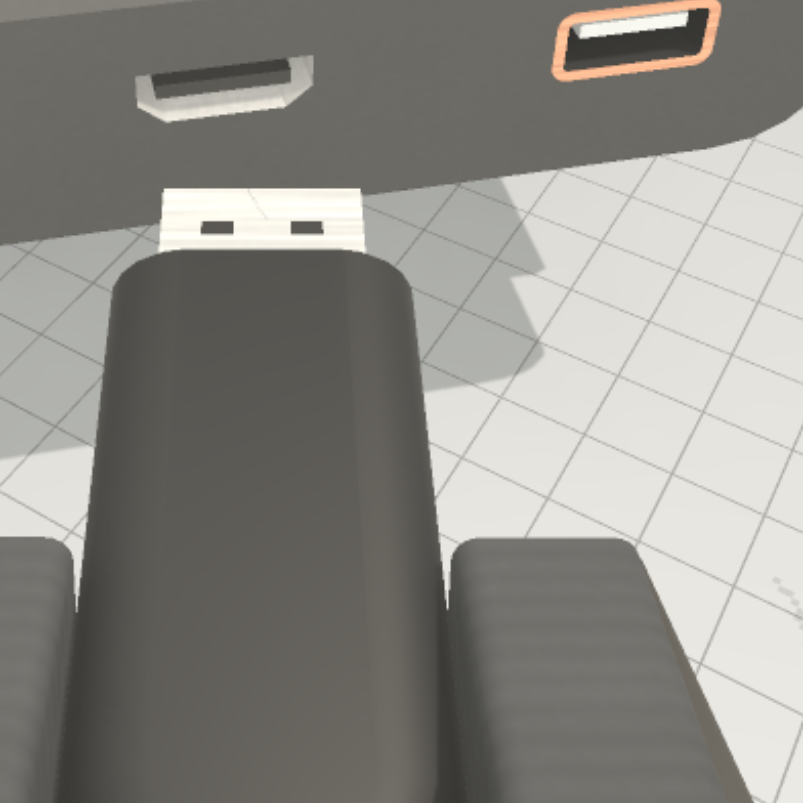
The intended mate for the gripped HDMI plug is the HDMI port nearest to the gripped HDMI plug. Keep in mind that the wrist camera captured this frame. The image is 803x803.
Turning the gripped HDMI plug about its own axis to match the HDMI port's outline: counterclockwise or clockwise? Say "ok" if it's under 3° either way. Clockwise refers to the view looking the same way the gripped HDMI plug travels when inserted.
ok
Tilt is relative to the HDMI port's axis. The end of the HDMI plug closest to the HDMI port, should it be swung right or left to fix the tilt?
It should be swung left.
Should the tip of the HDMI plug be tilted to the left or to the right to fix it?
The tip should be tilted to the left.
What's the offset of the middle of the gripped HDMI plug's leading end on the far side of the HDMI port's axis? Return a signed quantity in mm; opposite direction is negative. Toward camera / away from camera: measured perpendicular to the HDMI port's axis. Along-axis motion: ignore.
-1.3
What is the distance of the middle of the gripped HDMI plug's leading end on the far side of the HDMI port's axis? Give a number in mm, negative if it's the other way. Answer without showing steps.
-1.3
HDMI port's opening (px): (225, 90)
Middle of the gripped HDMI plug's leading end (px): (262, 209)
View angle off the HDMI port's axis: 39°
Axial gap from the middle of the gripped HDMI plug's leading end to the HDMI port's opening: 16.0 mm
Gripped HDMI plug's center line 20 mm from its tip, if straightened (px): (326, 423)
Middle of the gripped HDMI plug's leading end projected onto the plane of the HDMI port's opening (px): (222, 78)
